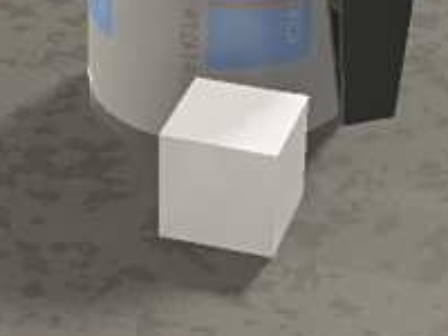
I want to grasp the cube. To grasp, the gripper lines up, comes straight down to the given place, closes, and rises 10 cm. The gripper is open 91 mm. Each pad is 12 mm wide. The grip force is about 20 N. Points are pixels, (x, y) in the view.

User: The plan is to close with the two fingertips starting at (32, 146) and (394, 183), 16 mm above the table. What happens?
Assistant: It's held firmly, and lifts cleanly.
